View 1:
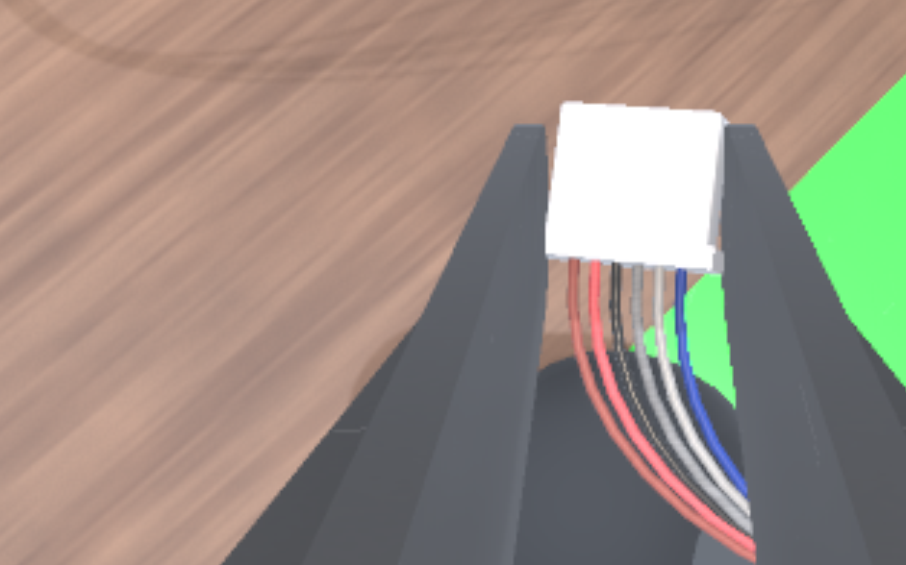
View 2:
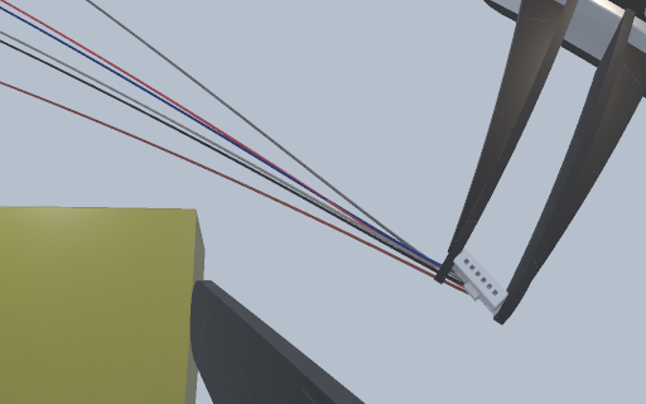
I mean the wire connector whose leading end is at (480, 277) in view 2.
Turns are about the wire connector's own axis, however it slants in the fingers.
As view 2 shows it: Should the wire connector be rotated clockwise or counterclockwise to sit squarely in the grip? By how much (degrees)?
counterclockwise, 15°
